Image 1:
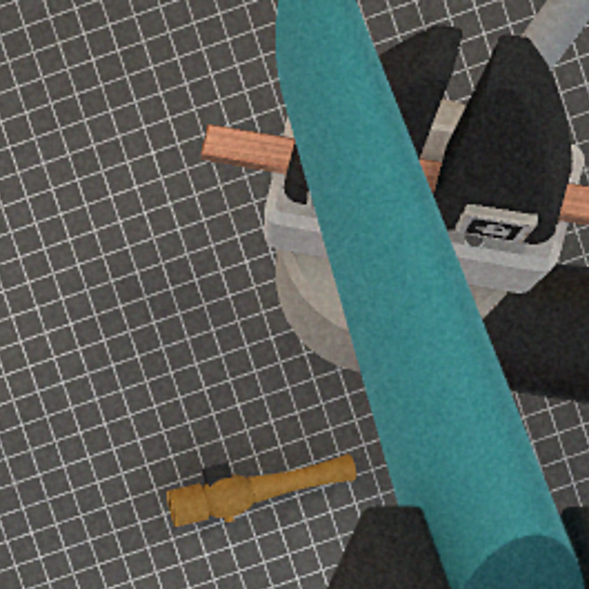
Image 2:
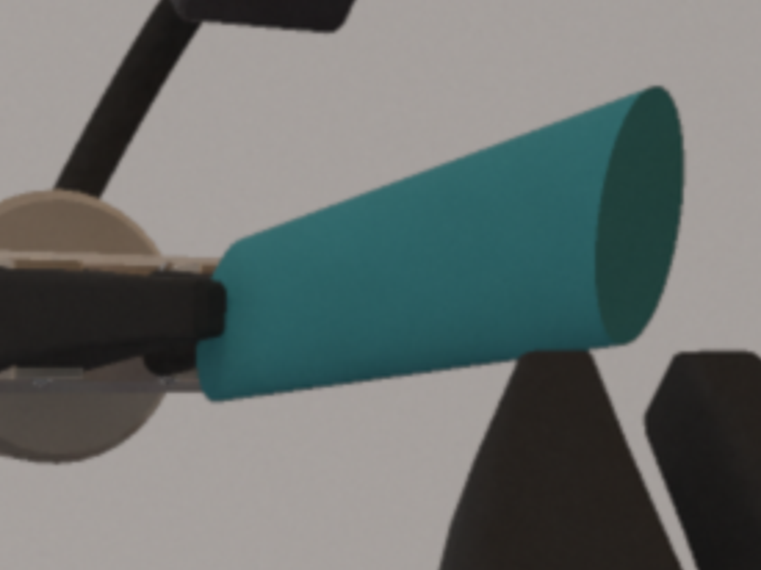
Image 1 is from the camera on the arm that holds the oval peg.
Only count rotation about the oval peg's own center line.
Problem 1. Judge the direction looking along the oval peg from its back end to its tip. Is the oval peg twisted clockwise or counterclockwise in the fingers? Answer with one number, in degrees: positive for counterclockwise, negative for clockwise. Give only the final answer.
15.5
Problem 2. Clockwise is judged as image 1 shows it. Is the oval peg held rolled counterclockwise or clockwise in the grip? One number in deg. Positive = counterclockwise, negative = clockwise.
15.5
